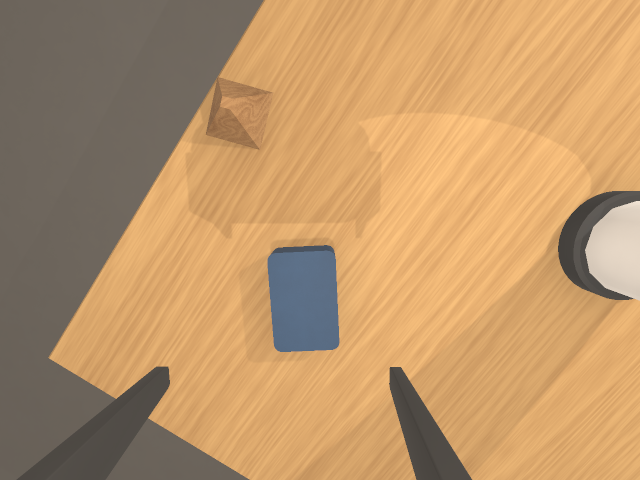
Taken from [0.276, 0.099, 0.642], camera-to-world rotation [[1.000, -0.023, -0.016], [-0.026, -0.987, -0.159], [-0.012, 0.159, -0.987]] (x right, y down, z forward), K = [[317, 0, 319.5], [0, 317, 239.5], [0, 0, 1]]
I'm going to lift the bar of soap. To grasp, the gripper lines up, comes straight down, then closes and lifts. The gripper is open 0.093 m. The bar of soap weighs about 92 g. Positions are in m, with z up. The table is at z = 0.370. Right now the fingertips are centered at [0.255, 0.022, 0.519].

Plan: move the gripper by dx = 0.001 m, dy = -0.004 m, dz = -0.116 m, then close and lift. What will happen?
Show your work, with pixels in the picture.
Open fingertips: [242, 294] and [360, 294]
Their height above the table: 0.033 m
Way in: clear.
Between the pads: nothing. They close 0.009 m short of it.
Answer: The fingers miss it, and close on air.
